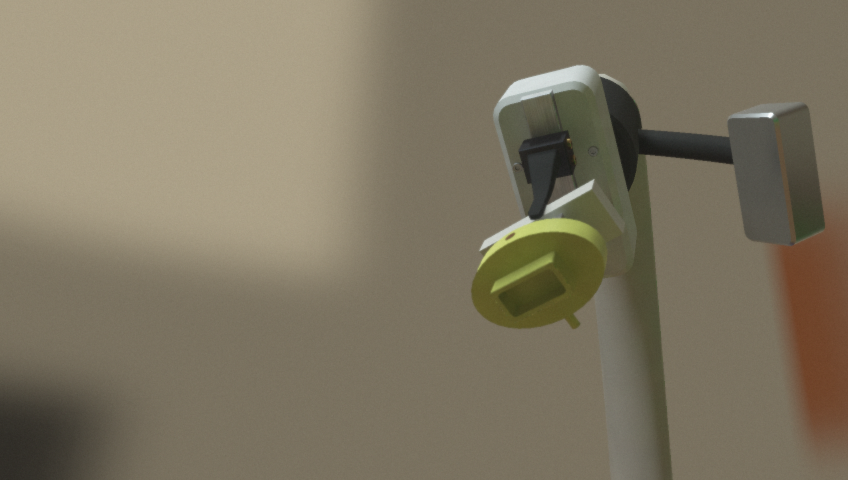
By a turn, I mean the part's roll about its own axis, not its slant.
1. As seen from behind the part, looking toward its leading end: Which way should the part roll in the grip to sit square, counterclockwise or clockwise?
counterclockwise

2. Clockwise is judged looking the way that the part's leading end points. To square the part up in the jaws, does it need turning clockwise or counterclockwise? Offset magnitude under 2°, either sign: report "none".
counterclockwise
